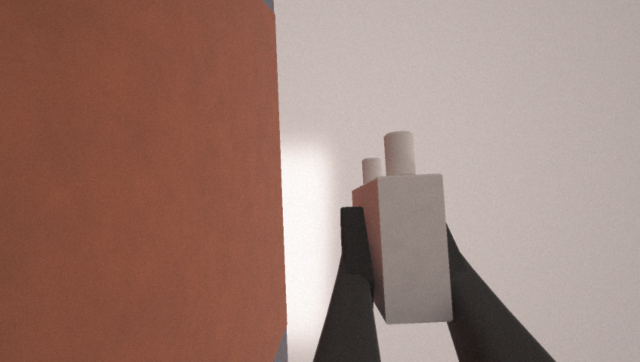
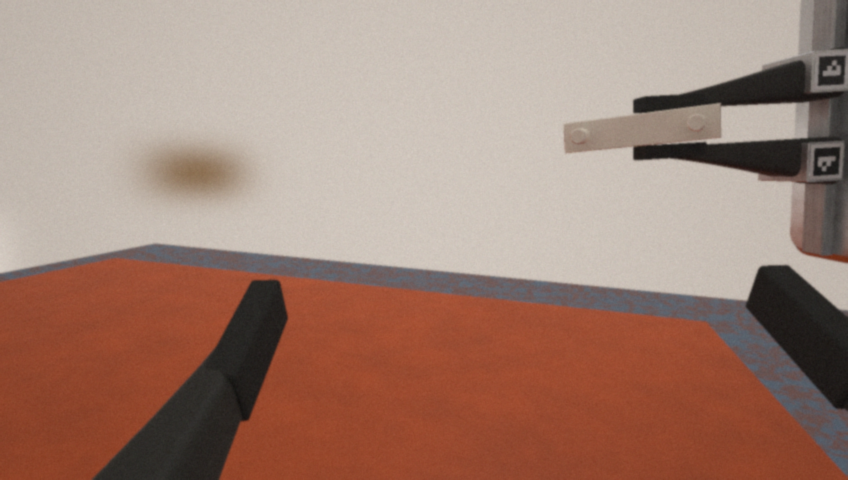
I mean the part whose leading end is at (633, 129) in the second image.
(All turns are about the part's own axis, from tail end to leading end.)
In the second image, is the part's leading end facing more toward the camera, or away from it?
toward

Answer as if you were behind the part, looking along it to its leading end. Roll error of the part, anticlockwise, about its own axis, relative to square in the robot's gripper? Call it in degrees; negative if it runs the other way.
-2

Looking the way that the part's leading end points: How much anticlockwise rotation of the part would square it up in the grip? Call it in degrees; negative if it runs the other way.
2
